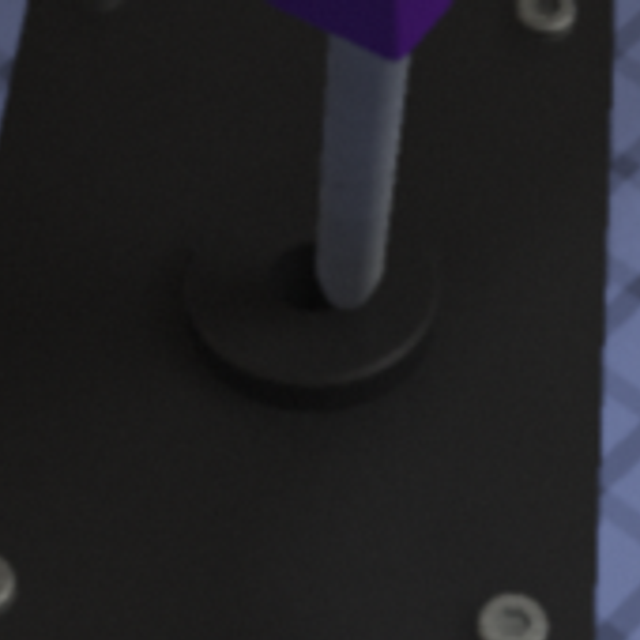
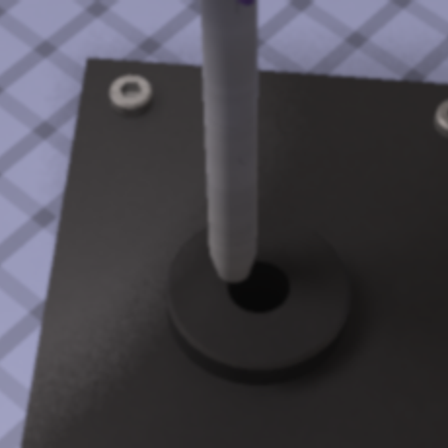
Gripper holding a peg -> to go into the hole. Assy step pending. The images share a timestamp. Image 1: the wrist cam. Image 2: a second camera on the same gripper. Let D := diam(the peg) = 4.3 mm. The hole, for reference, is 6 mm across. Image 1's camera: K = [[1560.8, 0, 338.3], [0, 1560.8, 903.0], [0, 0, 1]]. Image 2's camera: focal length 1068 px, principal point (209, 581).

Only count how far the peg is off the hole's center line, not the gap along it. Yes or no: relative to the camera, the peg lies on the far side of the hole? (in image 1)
No

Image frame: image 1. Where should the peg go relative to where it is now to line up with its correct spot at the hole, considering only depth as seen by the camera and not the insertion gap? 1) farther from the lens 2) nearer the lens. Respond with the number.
1

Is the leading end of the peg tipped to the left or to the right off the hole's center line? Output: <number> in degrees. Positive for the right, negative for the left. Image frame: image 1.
-2

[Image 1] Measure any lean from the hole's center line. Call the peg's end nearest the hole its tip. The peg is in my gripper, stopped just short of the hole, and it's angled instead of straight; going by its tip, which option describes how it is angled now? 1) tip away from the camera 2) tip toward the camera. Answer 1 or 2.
1

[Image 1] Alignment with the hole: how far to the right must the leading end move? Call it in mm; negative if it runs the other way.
-2

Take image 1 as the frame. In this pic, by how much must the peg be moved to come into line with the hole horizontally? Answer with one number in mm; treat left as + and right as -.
+2 mm
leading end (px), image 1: (346, 290)
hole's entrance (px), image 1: (312, 277)
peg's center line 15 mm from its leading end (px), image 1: (360, 143)
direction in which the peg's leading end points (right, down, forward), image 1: [-0.05, 0.19, 0.98]
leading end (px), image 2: (233, 270)
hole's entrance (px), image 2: (258, 287)
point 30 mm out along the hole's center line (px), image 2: (280, 16)
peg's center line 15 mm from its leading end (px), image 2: (231, 131)
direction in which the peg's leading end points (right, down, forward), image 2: [0.03, 0.52, 0.85]
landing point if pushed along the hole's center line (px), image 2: (233, 273)
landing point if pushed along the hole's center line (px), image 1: (346, 294)
